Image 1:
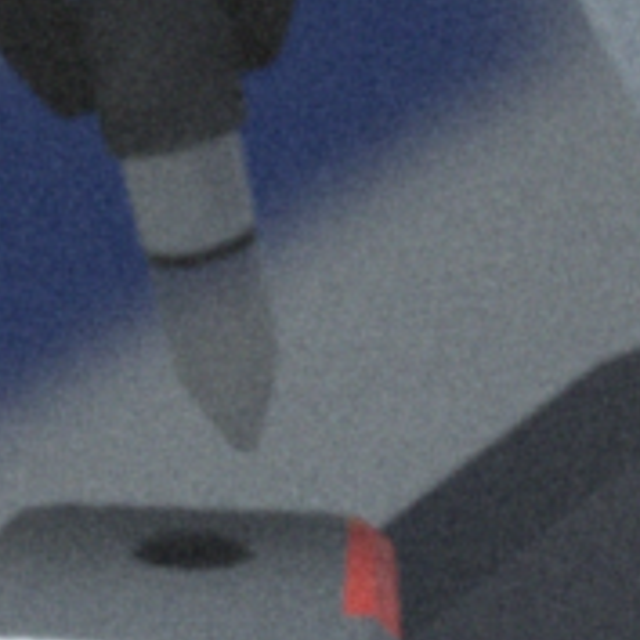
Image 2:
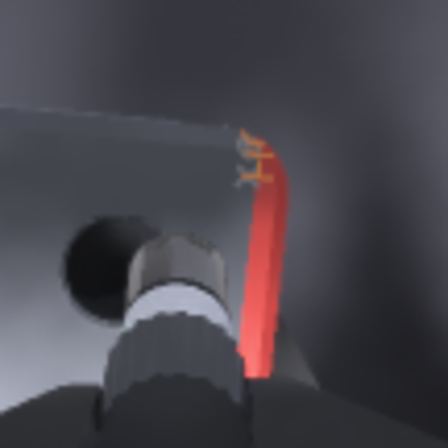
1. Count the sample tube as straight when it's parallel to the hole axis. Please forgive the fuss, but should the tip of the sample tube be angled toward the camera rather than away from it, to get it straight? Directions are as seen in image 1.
Yes
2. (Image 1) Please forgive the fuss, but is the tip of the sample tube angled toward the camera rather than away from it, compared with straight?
No
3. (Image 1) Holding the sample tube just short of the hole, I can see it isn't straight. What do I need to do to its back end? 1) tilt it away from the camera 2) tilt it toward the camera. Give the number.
1
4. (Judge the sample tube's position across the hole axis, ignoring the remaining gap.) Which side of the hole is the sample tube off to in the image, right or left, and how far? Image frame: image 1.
Right, 5 mm
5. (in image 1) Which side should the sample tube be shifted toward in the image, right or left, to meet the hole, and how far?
Left, 5 mm
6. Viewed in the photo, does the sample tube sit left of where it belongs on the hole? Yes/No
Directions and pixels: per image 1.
No
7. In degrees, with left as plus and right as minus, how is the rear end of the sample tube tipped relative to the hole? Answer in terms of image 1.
+12.2°
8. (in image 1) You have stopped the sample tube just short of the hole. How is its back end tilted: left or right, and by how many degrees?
Left, 12.2°
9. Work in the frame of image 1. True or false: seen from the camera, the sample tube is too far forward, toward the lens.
False
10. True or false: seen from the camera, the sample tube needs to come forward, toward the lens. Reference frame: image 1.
True
